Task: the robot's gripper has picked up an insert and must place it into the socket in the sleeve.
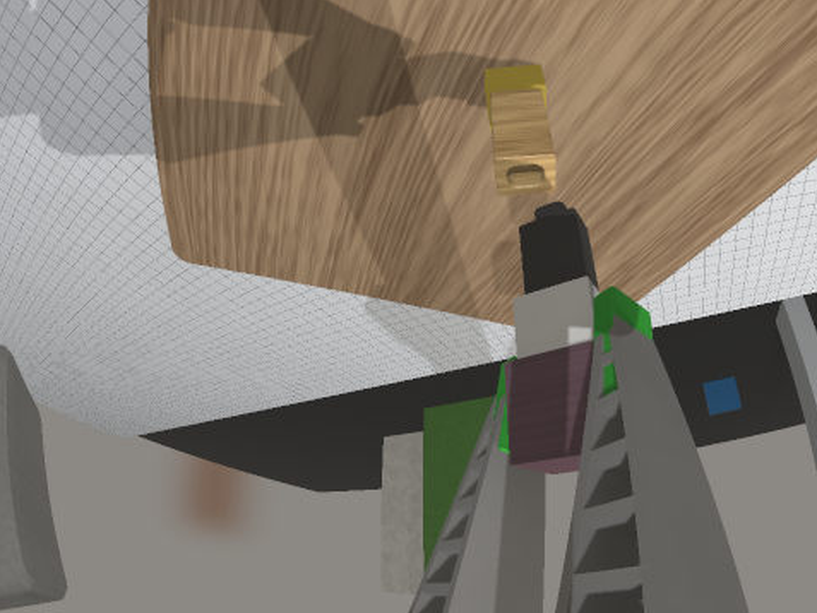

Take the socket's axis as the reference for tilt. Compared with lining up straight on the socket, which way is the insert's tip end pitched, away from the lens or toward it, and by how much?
Toward the lens, 4°
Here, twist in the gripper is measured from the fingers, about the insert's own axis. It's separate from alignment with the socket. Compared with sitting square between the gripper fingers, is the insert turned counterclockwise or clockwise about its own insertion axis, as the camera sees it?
Clockwise
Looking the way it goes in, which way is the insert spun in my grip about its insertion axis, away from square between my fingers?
Clockwise
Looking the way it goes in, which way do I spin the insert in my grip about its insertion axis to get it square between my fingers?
Counterclockwise
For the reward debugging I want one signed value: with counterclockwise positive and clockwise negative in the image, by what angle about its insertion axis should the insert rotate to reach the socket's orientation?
-24°
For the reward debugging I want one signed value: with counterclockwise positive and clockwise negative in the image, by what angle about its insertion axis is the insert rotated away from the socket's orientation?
24°
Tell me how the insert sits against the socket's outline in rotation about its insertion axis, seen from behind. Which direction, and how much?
Counterclockwise, 24 degrees
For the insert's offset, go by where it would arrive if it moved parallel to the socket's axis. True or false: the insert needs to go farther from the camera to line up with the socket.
False
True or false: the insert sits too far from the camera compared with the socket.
True
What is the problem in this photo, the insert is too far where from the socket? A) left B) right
B
